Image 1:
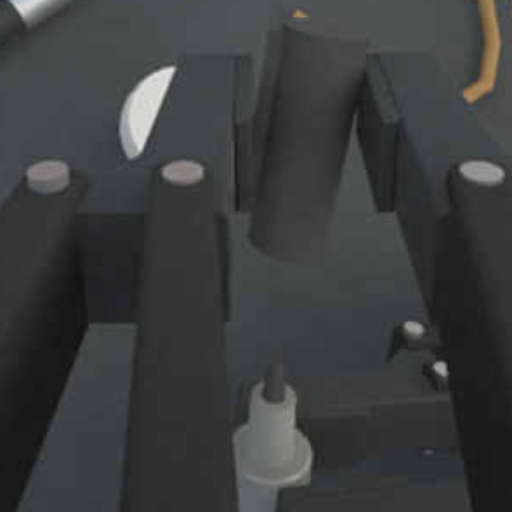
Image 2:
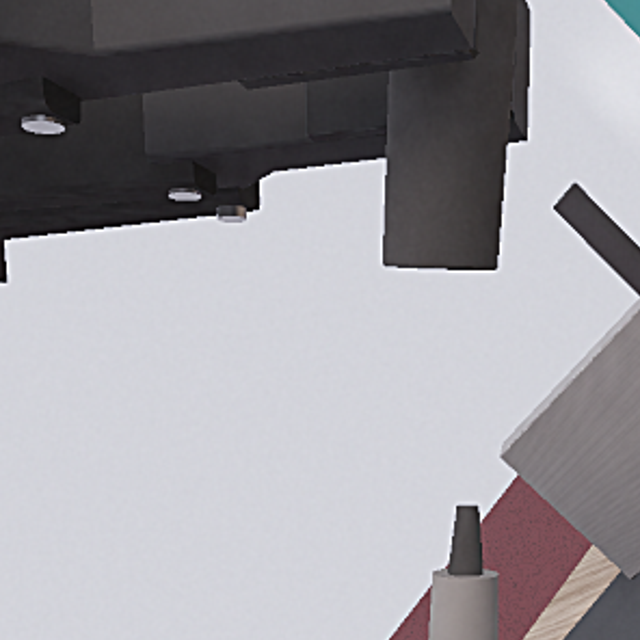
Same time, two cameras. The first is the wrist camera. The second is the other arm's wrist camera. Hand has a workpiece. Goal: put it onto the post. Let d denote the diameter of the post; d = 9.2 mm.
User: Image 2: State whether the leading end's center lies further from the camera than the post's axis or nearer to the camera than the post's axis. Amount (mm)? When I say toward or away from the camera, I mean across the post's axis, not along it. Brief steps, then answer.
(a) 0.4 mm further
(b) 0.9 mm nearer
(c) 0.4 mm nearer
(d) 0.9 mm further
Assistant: Image 2: leading end at x=439, y=268, post at x=467, y=505
Image 1: leading end at x=286, y=243, post at x=276, y=358
Let g be the gap along the axis, d the offset away from image 2's camera, and s the offset to the right in image 2
s ≈ -4.3 mm
In image 2 it looks 27.4 mm out along the axis: 0.99 g + 0.11 d = 27.4
In image 1 it looks 0.4 mm across the axis (right is positive): -0.95 d - 0.3 s = 0.4
Solving: g = 27.6 mm, d = 0.9 mm
Answer: d
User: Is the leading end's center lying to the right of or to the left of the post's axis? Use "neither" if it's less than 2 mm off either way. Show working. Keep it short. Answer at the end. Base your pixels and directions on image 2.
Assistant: Leading end at x=439, y=268, post at x=467, y=505
Gap along the axis ≈ 27.5 mm
Pushed straight on, it lands at x=433, y=504
Its miss has a component of 34.2 px to the left
Scale that way ≈ 8.03 px/mm
Offset = 34.2 / 8.03 = 4.3 mm
Answer: Left
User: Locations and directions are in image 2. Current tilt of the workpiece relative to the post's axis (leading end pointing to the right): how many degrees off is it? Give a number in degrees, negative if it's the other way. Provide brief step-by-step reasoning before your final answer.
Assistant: Leading end at x=439, y=268
20 mm back along its center line: x=451, y=70
If it were straight, that would be at x=444, y=75
The difference has a component of 6.6 px to the right
At about 9.06 px/mm, that's 6.6 / 9.06 = 0.7 mm
Its rear end leans asin(0.7 / 20) = 2° that way, so its leading end points to the left
Answer: -2
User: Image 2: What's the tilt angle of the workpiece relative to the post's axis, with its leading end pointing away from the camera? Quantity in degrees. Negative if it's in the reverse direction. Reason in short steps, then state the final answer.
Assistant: Leading end at x=439, y=268
20 mm back along its center line: x=451, y=70
If it were straight, that would be at x=444, y=75
The difference has a component of 6.6 px nearer to the camera
At about 2.68 px/mm, that's 6.6 / 2.68 = 2.5 mm
Its rear end leans asin(2.5 / 20) = 7° that way, so its leading end points further from the camera
Answer: 7
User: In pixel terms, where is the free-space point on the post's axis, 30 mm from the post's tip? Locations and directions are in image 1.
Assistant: x=286, y=216
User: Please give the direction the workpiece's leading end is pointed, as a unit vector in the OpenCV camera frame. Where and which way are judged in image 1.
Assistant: [-0.15, 0.95, 0.26]
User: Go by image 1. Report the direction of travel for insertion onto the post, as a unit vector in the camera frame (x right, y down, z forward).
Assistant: [-0.03, 0.95, 0.32]
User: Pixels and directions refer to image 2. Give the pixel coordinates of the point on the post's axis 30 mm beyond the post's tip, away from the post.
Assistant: x=477, y=243
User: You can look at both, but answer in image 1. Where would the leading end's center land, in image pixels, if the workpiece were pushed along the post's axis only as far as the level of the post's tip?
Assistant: x=277, y=374
